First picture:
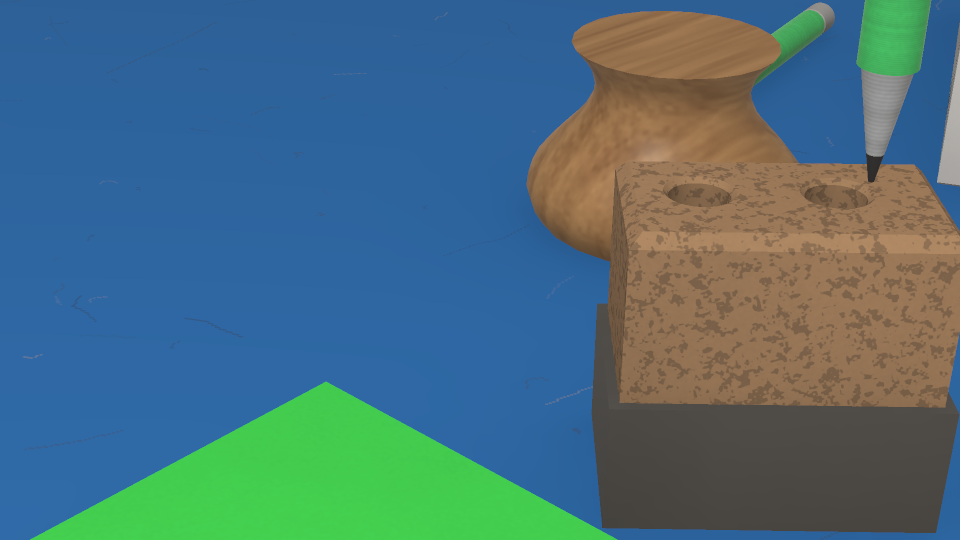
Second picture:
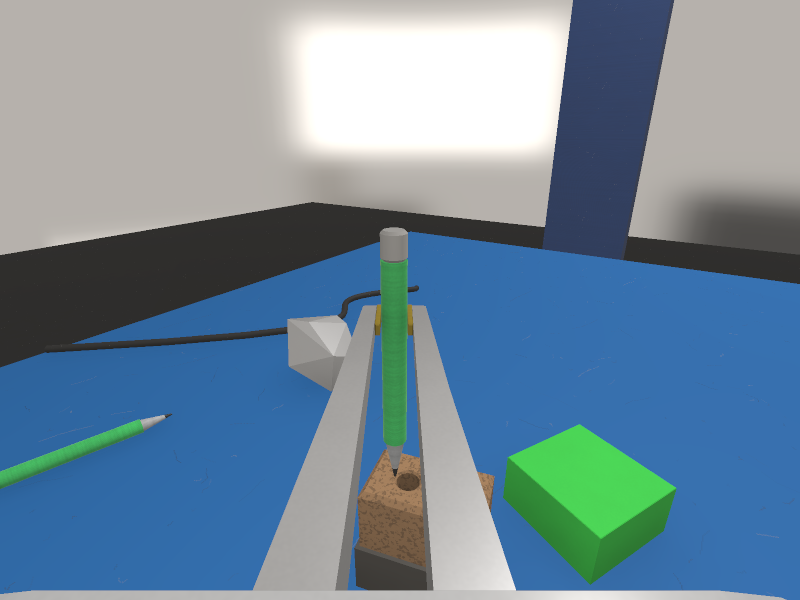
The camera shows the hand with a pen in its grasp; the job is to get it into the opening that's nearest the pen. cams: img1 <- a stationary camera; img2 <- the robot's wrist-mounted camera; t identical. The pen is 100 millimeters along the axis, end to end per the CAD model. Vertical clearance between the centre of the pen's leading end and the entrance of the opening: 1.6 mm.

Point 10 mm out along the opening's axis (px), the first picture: (845, 131)
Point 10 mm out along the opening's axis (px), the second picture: (408, 460)
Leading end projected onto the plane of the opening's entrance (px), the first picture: (869, 190)
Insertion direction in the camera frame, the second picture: [0.00, 0.93, 0.36]
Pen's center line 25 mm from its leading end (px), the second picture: (394, 424)
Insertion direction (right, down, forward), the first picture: [0.00, 0.88, 0.47]
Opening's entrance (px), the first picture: (836, 192)
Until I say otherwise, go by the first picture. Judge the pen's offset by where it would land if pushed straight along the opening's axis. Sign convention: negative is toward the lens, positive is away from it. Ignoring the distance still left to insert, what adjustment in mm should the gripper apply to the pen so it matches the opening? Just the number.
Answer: -2.3
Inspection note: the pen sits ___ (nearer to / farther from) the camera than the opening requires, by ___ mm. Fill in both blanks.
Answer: Farther from, 2.3 mm
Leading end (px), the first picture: (870, 181)
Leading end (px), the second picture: (395, 475)
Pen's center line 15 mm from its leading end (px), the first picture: (884, 88)
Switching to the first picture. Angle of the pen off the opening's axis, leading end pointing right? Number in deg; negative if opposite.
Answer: 0
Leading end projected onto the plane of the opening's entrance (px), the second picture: (395, 478)
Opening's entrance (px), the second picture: (408, 480)
